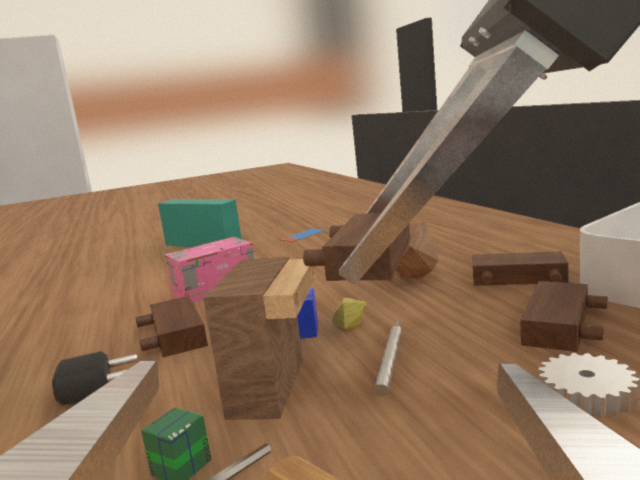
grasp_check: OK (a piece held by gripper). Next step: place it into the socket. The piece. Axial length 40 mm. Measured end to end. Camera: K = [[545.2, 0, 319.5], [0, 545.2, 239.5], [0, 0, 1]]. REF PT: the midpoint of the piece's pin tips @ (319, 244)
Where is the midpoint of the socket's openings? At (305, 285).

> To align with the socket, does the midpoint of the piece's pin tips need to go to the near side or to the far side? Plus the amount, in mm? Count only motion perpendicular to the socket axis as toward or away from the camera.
Unclear from this view: probably between 0.0 mm and 10.0 mm to the far side. A closer look or another angle would help.

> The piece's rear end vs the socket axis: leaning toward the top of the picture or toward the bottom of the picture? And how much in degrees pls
down, 3°

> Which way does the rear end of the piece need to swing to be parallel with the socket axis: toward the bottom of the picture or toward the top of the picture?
up

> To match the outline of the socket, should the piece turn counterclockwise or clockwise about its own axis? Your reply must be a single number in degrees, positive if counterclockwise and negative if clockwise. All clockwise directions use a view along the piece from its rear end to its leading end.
0

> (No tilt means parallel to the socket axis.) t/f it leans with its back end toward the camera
true

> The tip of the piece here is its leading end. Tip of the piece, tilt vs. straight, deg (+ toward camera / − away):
-7°
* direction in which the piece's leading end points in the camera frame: [-0.96, 0.03, 0.29]
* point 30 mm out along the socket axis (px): (366, 281)
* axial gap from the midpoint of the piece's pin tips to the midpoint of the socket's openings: 8.7 mm
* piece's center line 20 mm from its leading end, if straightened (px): (359, 241)
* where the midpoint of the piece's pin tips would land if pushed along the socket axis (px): (301, 245)
